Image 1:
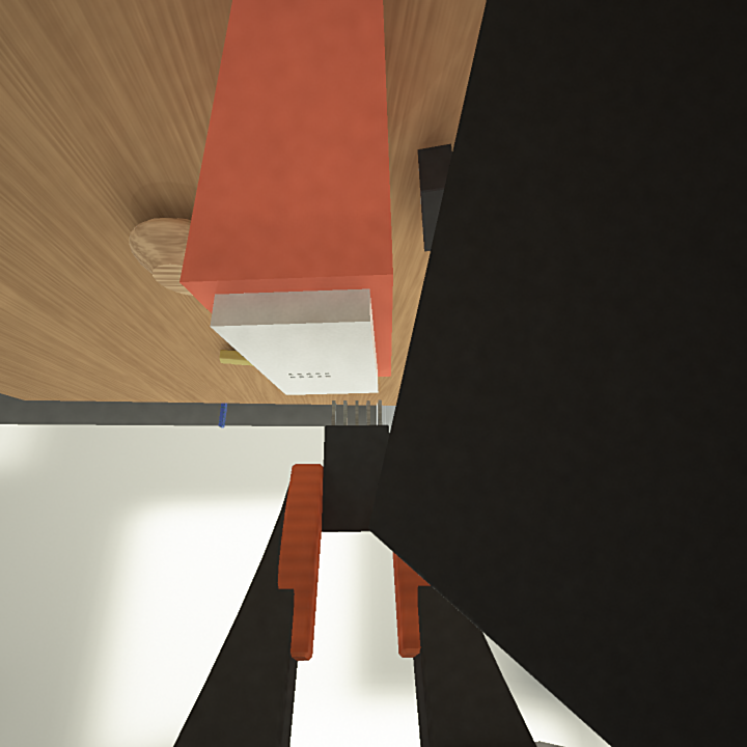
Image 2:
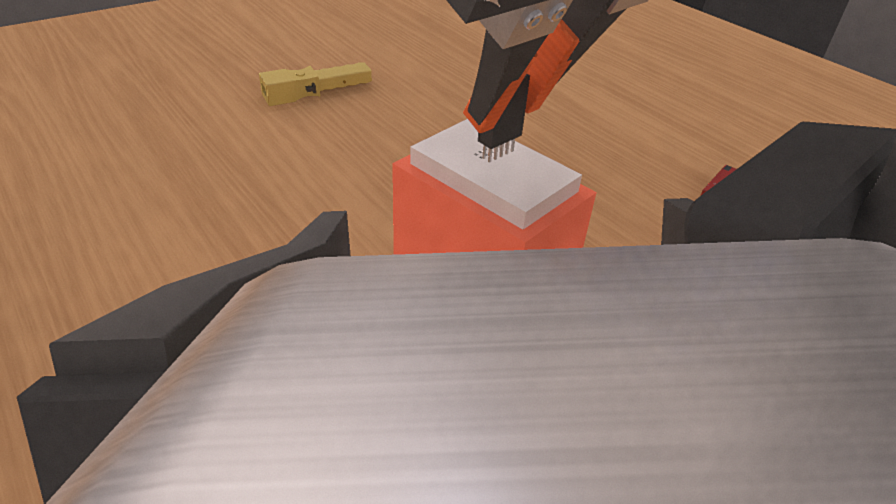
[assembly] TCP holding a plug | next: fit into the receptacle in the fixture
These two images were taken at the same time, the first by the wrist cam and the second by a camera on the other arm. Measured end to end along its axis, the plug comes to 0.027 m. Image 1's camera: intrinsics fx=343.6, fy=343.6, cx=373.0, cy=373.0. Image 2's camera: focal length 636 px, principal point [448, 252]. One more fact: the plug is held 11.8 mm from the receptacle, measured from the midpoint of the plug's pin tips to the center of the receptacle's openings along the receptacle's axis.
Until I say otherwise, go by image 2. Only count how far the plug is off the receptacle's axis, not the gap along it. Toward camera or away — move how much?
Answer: 21.3 mm away from the camera.
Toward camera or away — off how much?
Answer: 21.3 mm toward the camera.
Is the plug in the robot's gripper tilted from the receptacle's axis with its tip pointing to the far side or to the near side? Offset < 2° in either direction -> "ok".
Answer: ok
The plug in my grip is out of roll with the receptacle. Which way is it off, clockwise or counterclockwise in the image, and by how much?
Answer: Clockwise, by 5°.
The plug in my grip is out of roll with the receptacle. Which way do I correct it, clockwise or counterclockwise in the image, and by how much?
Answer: Counterclockwise, by 5°.
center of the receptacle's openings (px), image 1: [309, 375]
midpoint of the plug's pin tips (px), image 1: [356, 402]
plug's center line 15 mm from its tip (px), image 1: [356, 471]
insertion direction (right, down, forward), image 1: [-0.01, -0.95, 0.31]
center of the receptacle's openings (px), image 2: [488, 150]
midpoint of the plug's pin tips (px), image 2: [498, 154]
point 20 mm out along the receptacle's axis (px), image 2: [493, 99]
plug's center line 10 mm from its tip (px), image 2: [501, 127]
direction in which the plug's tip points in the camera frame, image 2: [-0.05, 0.76, 0.65]
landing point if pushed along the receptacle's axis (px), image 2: [494, 185]
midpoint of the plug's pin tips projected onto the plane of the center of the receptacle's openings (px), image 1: [356, 353]
